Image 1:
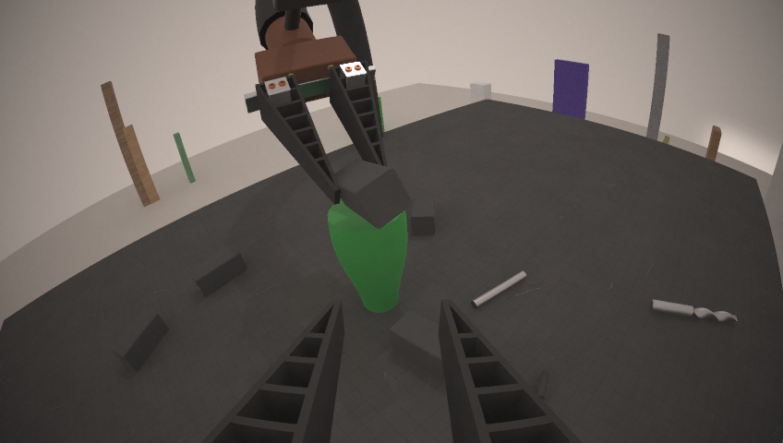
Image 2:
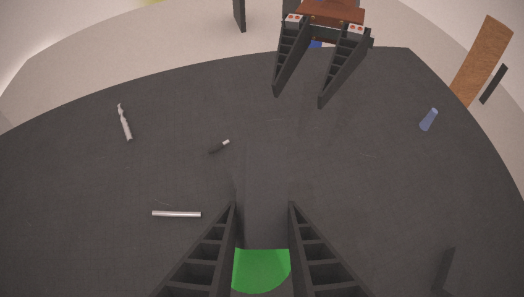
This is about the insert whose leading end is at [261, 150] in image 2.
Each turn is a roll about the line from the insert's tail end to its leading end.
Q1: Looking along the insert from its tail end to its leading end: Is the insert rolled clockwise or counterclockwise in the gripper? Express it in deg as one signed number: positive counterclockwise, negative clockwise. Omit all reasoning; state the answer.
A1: -18
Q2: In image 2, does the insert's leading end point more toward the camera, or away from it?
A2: Away
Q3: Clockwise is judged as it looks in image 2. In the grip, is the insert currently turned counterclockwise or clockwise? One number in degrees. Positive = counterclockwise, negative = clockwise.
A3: -18
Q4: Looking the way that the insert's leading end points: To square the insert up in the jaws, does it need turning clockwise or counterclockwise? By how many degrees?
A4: 18 degrees counterclockwise
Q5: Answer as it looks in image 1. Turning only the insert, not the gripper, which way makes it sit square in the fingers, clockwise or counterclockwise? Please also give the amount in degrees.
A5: 18 degrees clockwise
